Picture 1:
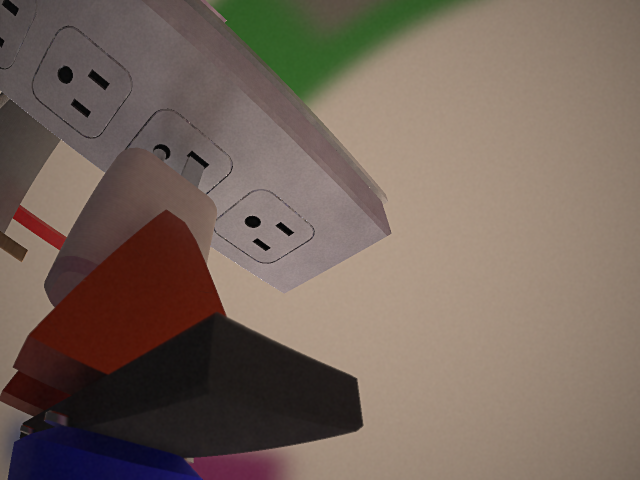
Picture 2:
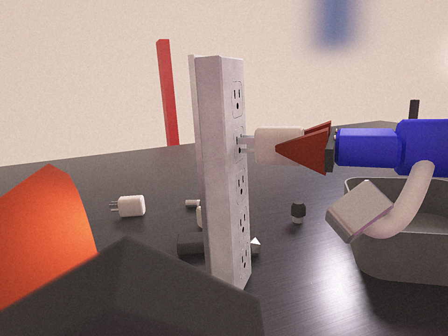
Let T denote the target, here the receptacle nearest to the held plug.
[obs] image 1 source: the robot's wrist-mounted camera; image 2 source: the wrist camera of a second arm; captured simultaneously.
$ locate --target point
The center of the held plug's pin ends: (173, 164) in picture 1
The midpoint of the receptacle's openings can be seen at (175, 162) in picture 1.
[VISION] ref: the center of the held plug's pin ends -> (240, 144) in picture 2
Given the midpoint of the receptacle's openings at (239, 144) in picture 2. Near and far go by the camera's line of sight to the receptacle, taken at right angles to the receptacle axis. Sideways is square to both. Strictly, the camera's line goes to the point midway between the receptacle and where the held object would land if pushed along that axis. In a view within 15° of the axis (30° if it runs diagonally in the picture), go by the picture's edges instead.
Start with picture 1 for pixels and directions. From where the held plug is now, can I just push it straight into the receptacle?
Yes. It's lined up and straight, so slide it straight in.
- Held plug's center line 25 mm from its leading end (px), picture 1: (151, 214)
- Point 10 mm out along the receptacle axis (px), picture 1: (167, 180)
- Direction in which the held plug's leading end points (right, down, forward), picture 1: [-0.07, -0.71, 0.70]
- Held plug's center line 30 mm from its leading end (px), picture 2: (271, 145)
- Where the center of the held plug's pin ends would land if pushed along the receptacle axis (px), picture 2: (239, 144)
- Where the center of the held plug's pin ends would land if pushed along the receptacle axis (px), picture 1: (174, 162)

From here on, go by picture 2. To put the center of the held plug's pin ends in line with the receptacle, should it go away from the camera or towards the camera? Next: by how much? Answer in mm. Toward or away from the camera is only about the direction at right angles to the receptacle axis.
0 mm
